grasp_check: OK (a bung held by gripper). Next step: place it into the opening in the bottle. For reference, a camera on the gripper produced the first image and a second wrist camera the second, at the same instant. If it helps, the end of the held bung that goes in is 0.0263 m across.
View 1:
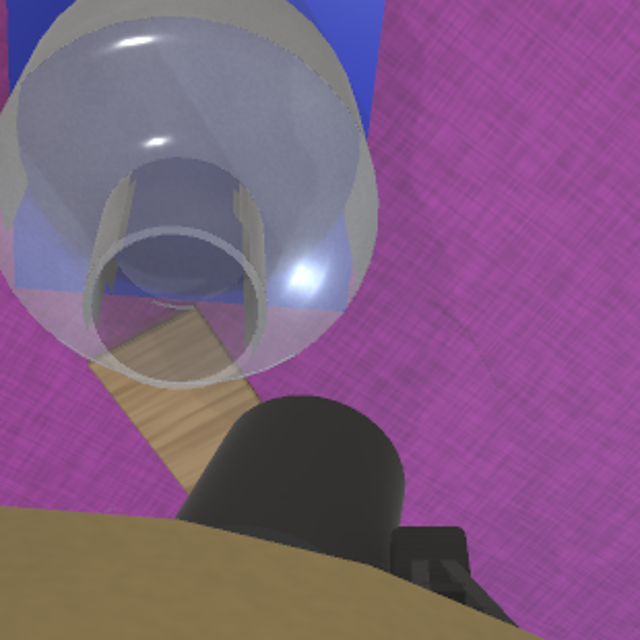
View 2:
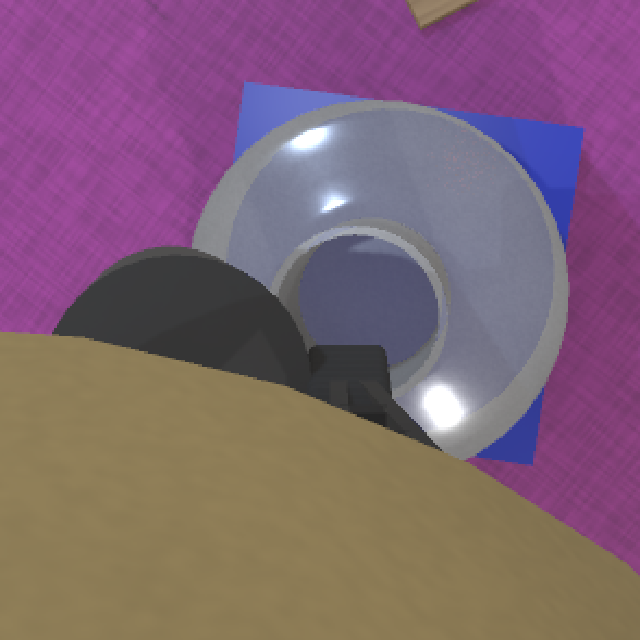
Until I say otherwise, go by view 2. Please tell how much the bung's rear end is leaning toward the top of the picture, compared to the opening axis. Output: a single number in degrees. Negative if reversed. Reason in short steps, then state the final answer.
Leading end at [170, 343]
10 mm back along its center line: [172, 357]
If it were straight, that would be at [150, 355]
The difference has a component of 1.3 px toward the bottom of the picture
At about 8.37 px/mm, that's 1.3 / 8.37 = 0.2 mm
Its rear end leans asin(0.2 / 10) = 1° that way, so its leading end points toward the top of the picture
So: -1
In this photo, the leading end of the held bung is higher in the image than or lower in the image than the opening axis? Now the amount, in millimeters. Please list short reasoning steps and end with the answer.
Leading end at [170, 343], opening at [356, 316]
Gap along the axis ≈ 46.9 mm
Pushed straight in, it lands at [237, 303]
Its miss has a component of 12.1 px toward the top of the picture
Scale that way ≈ 6.13 px/mm
Offset = 12.1 / 6.13 = 2.0 mm
So: 2.0 mm higher
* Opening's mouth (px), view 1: [175, 310]
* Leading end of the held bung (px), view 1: [311, 477]
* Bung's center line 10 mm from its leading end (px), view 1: [295, 521]
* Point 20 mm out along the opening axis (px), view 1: [169, 371]
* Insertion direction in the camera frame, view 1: [-0.12, -0.52, 0.84]
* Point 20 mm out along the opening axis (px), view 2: [344, 333]
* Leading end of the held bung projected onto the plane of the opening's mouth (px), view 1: [297, 315]
